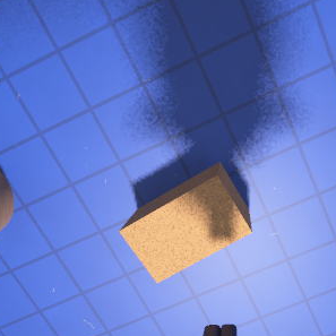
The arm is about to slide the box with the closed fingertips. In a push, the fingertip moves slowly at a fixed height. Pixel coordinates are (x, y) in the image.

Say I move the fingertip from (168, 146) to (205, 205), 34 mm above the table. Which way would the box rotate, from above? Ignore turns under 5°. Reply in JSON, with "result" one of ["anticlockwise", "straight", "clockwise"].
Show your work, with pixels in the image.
In the image, it goes mostly down.
The center of mass is at (189, 219). Projected to the push's height, it's at (186, 229).
The push's line passes right of the center of mass.
Pushing down, right of the center of mass, turns it clockwise.
Answer: {"result": "clockwise"}
